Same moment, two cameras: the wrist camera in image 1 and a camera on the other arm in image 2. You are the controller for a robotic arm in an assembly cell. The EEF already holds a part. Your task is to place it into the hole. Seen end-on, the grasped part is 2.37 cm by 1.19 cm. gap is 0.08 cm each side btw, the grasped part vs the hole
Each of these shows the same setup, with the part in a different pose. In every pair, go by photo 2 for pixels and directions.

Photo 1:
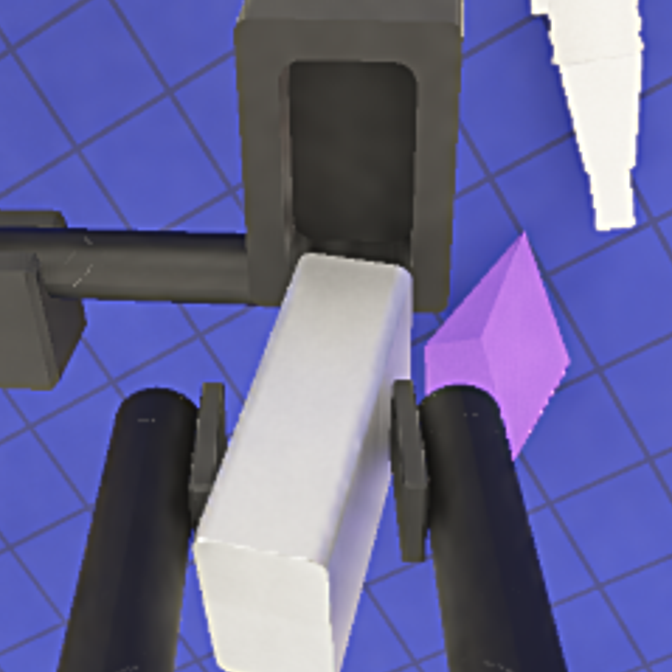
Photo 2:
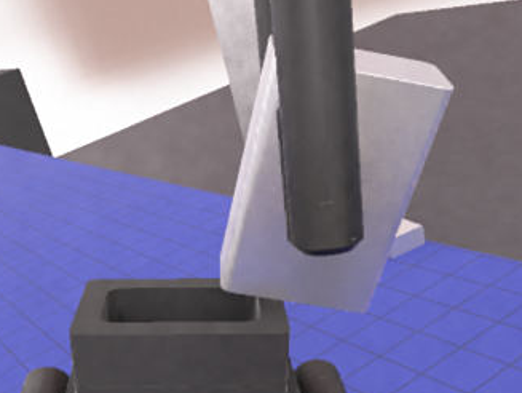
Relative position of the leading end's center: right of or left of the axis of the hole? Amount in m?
0.0180 m right
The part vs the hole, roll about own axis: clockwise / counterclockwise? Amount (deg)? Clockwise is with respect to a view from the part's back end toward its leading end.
0°
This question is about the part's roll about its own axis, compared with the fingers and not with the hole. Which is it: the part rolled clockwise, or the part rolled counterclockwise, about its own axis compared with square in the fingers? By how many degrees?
2° counterclockwise
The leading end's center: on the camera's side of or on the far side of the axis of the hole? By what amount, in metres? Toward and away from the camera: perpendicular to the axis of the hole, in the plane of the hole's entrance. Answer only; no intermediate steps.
0.0020 m to the far side
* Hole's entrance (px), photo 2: (180, 303)
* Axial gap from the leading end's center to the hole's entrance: 0.0031 m

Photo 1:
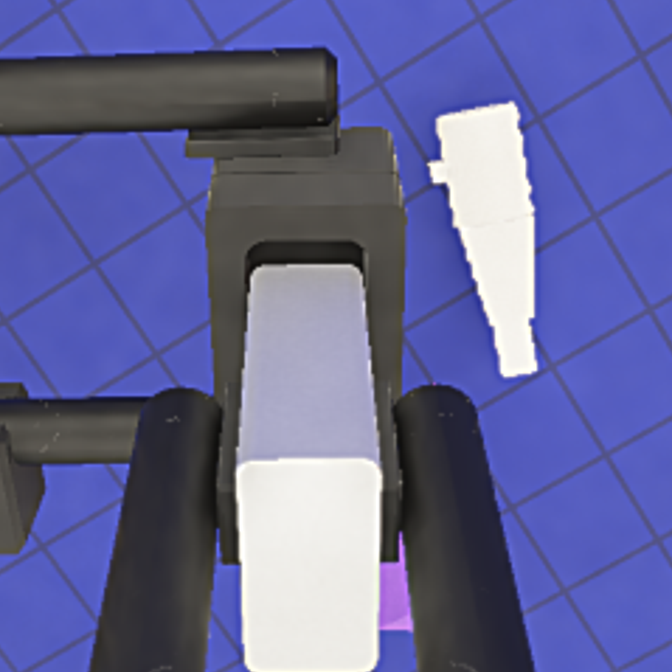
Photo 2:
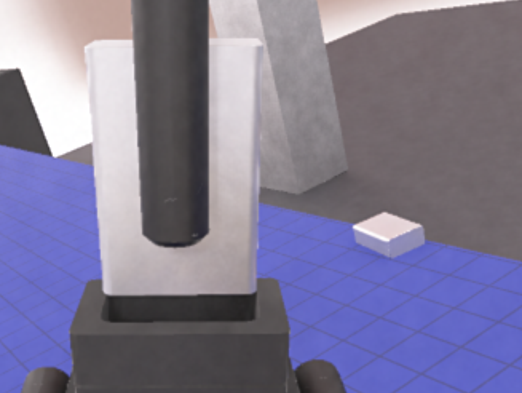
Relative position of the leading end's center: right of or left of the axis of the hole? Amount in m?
0.0000 m
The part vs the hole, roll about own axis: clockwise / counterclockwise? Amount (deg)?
0°
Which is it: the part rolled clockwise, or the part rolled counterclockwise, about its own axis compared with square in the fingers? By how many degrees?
0°
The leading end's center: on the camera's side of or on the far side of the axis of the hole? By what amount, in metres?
0.0000 m
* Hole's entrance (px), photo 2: (180, 303)
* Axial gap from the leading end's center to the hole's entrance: 0.0042 m

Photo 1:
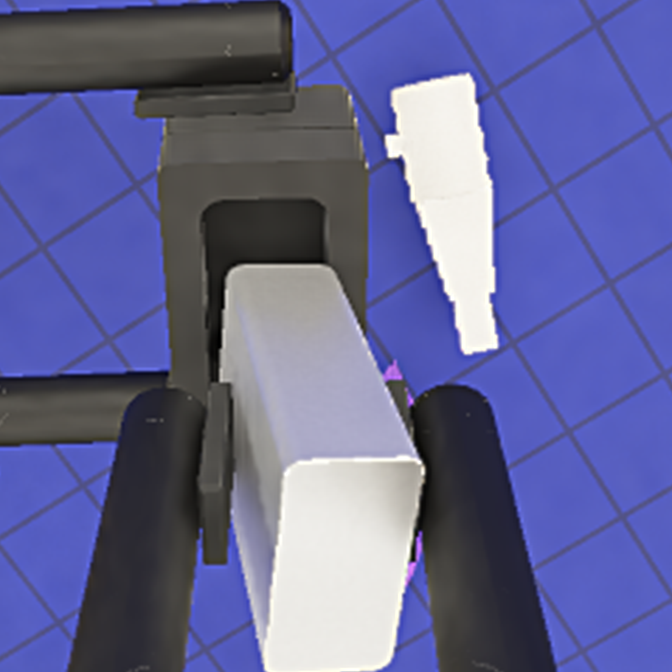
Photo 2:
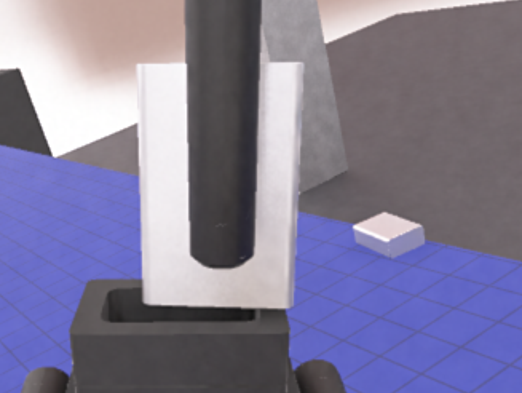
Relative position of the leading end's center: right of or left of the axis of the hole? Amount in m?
0.0063 m right
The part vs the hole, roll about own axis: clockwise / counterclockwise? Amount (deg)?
6° clockwise
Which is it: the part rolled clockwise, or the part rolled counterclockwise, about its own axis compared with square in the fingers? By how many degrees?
6° clockwise
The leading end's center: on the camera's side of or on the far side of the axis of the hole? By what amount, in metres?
0.0005 m to the far side
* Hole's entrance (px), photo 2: (180, 303)
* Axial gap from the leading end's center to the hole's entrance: 0.0010 m

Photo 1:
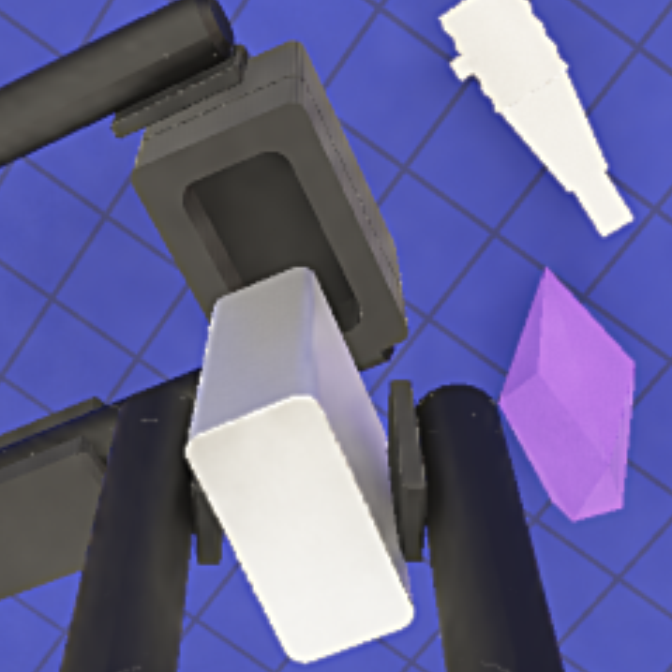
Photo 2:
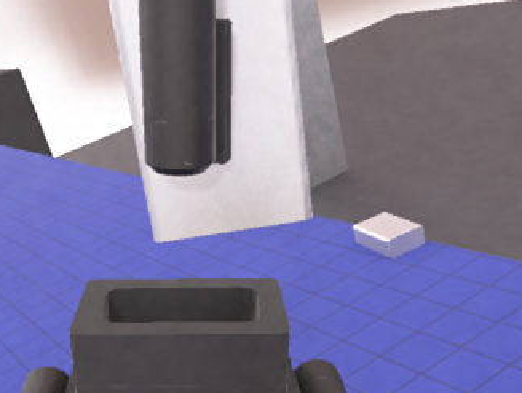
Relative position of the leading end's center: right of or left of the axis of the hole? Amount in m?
0.0082 m right
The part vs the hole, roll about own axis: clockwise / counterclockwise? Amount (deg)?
1° clockwise
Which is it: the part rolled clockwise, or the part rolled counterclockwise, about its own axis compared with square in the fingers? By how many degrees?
22° counterclockwise
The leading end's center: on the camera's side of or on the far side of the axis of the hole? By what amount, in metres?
0.0002 m to the camera's side
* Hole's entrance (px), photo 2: (180, 303)
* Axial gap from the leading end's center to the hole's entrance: 0.0139 m

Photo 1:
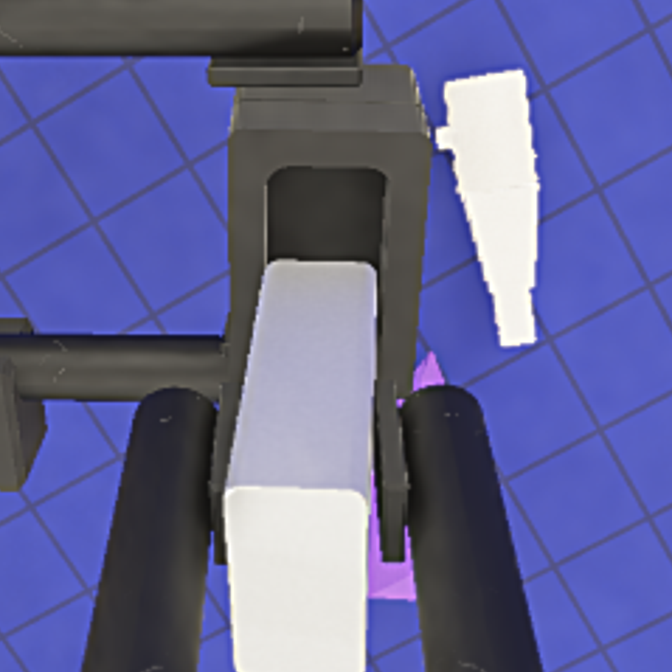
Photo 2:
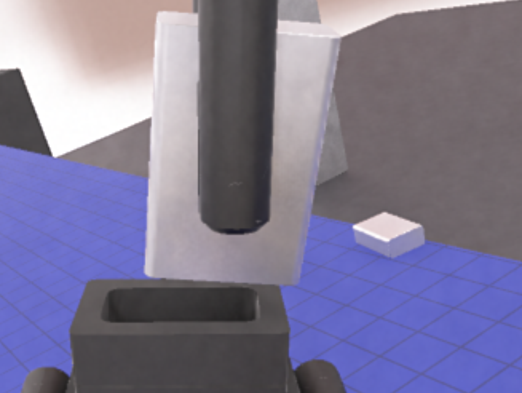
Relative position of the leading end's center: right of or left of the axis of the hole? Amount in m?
0.0064 m right
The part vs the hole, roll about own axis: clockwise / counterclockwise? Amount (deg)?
2° counterclockwise
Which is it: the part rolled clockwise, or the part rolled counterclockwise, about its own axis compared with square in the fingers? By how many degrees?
0°
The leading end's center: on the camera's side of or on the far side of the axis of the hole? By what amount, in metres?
0.0005 m to the camera's side
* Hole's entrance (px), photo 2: (180, 303)
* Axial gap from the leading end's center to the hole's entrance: 0.0068 m
